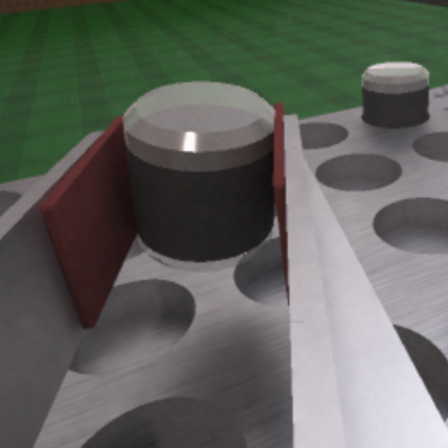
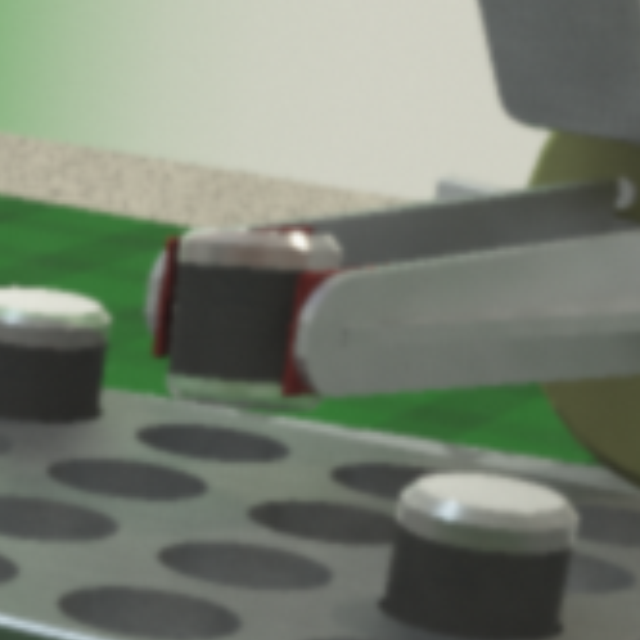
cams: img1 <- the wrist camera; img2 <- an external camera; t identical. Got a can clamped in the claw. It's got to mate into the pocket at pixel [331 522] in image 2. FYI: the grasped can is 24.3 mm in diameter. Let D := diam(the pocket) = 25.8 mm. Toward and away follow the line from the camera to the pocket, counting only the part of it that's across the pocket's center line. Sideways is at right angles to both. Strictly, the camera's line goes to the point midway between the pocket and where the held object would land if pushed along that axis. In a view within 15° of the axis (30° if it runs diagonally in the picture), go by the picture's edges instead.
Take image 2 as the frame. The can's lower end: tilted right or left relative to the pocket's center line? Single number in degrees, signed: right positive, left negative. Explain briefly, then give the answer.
Lower end at (244, 404)
20 mm back along its center line: (257, 274)
If it were straight, that would be at (263, 277)
The difference has a component of 6.0 px left
At about 6.59 px/mm, that's 6.0 / 6.59 = 0.9 mm
Its upper end leans asin(0.9 / 20) = 3° that way, so its lower end points right
=> 3
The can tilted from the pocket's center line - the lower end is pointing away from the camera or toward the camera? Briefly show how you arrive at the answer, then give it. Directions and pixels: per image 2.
If it were straight, the can would be seen about 78° from end-on
It's seen about 87° from end-on
Its upper end leans 87 - 78 = 9° away from the camera, so its lower end points toward the camera
=> toward
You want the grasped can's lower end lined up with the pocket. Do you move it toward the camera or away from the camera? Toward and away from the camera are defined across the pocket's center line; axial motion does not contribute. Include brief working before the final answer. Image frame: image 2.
Image 2: lower end at (244, 404), pocket at (331, 522)
Image 1: lower end at (208, 235), pocket at (127, 321)
Let g be the gap along the axis, d the offset away from image 2's camera, and s the offset to the right in image 2
s ≈ -15.8 mm
In image 2 it looks 16.3 mm out along the axis: 0.97 g + 0.24 d = 16.3
In image 1 it looks 9.7 mm out along the axis: 0.8 g - 0.58 d - 0.17 s = 9.7
Solving: g = 14.8 mm, d = 8.3 mm
=> toward
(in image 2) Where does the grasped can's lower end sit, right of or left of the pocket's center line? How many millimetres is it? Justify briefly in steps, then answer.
Lower end at (244, 404), pocket at (331, 522)
Gap along the axis ≈ 14.8 mm
Pushed straight in, it lands at (231, 497)
Its miss has a component of 103.0 px left
Scale that way ≈ 6.54 px/mm
Offset = 103.0 / 6.54 = 15.7 mm
=> left, 15.7 mm
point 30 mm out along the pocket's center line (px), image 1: (84, 181)
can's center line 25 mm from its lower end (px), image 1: (203, 113)
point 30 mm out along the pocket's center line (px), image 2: (361, 330)
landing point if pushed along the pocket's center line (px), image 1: (220, 297)
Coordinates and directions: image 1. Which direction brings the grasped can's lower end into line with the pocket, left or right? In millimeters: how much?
left, 17.6 mm
